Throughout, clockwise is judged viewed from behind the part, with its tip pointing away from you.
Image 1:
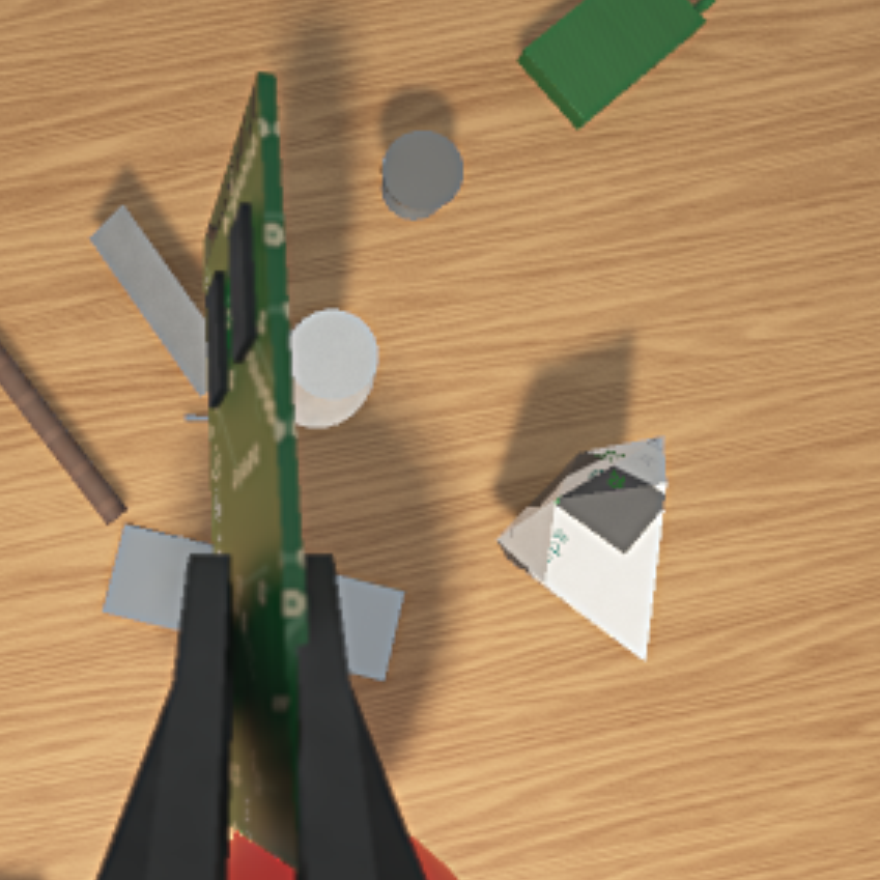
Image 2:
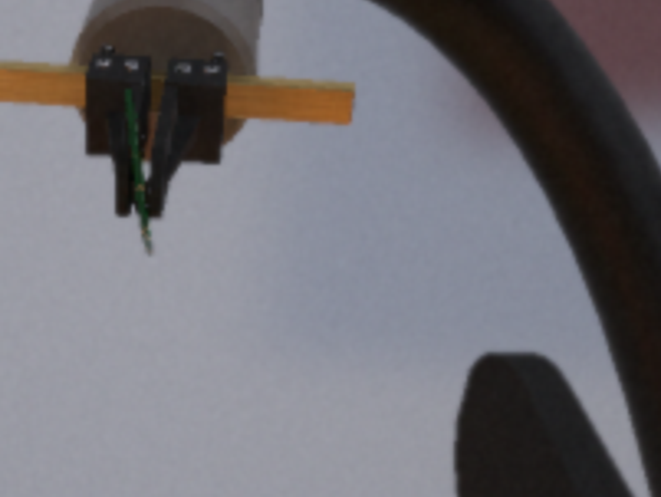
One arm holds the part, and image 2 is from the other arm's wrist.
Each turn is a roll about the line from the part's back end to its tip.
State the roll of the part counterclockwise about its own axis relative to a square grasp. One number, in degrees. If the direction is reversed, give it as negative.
-12
